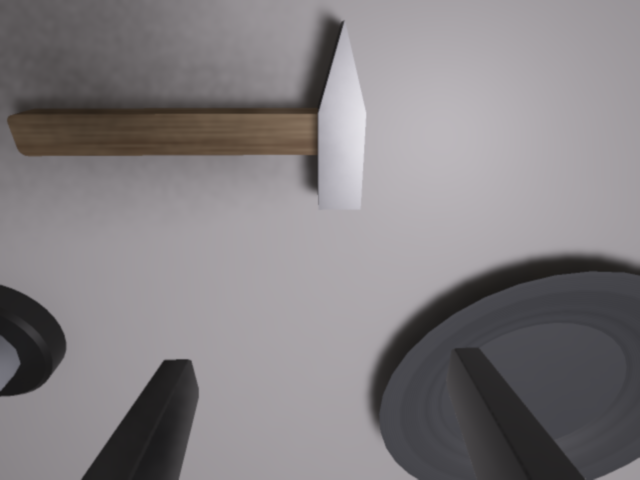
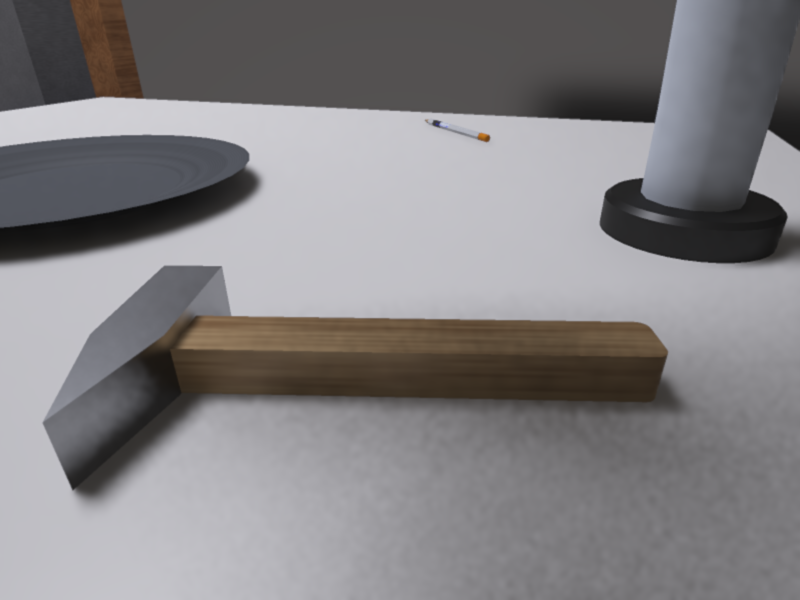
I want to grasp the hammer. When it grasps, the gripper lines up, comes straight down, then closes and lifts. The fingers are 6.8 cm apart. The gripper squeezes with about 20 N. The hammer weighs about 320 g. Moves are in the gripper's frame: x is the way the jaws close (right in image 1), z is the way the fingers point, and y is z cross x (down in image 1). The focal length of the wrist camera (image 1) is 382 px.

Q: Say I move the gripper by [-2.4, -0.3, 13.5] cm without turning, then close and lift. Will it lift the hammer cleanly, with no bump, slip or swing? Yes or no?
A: No

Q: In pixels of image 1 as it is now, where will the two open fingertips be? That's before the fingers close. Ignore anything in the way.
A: [214, 187] and [332, 183]
